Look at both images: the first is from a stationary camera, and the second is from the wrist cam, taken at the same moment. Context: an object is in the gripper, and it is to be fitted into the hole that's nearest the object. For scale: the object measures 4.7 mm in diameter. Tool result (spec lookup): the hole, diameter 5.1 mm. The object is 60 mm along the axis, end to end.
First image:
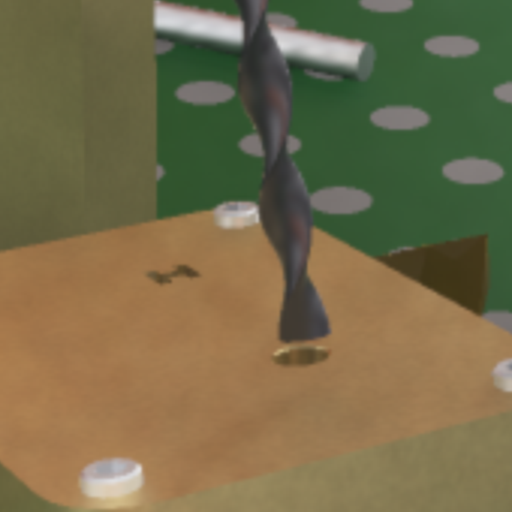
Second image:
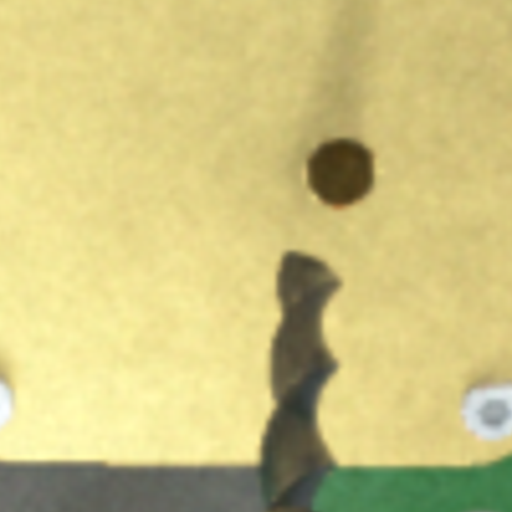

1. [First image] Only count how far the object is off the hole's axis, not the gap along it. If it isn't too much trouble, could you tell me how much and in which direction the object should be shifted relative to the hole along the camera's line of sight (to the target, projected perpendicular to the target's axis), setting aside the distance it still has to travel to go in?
6 mm away from the camera
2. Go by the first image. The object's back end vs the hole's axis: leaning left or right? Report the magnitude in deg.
5.2° left
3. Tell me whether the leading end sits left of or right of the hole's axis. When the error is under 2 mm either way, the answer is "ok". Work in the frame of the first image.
ok
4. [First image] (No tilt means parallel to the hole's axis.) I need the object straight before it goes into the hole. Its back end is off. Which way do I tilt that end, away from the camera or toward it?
Away from the camera.
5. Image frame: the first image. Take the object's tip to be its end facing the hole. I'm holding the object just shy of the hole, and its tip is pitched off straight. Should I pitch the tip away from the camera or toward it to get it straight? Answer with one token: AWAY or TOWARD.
TOWARD
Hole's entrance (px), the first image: (300, 355)
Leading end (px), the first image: (305, 336)
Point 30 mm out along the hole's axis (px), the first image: (280, 35)
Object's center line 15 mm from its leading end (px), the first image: (279, 178)
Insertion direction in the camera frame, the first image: [0.02, 0.98, 0.21]
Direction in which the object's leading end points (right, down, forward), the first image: [0.10, 0.95, 0.28]
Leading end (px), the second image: (311, 270)
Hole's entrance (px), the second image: (341, 173)
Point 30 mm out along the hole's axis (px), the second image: (387, 381)
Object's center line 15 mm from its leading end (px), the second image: (303, 376)
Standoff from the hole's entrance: 0.4 cm
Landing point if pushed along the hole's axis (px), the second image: (307, 246)
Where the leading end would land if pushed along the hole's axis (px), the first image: (307, 378)
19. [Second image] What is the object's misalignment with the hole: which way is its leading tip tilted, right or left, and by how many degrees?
Right, 6.0 degrees
